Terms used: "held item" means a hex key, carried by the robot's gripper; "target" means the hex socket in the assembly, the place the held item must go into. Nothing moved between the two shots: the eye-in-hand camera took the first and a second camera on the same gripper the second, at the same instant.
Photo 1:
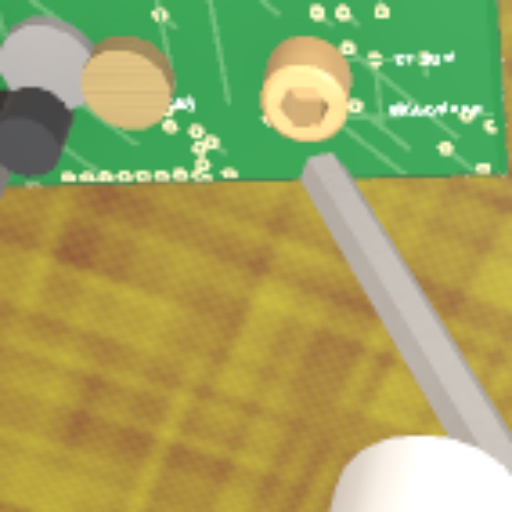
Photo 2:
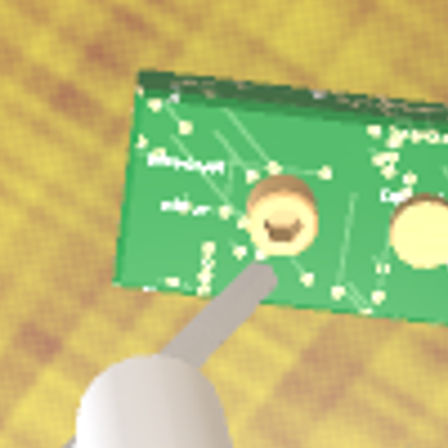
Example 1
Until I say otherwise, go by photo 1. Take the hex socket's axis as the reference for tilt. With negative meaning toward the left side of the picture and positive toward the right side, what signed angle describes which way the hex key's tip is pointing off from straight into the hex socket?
-19°

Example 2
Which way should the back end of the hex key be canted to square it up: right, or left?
It should be canted left.

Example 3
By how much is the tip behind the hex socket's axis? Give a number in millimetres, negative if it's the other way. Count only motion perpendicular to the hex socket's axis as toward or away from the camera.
-1.5

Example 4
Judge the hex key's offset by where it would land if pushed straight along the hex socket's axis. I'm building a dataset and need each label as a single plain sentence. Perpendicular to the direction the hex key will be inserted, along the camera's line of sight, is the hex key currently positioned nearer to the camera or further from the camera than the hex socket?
It is positioned nearer to the camera.
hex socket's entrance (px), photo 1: (304, 106)
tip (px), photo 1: (322, 172)
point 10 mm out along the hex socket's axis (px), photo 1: (293, 172)
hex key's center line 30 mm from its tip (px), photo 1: (459, 399)
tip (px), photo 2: (260, 277)
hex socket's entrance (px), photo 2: (283, 225)
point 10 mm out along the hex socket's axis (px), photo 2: (287, 265)
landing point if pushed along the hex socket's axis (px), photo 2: (257, 231)
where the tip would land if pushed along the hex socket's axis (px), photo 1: (333, 96)

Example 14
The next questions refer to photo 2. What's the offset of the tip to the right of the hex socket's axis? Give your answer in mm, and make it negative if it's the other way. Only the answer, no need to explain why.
-2.5

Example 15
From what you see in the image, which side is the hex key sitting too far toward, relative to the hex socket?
The left

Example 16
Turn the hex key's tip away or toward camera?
toward

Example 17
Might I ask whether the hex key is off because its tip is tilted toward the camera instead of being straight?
No
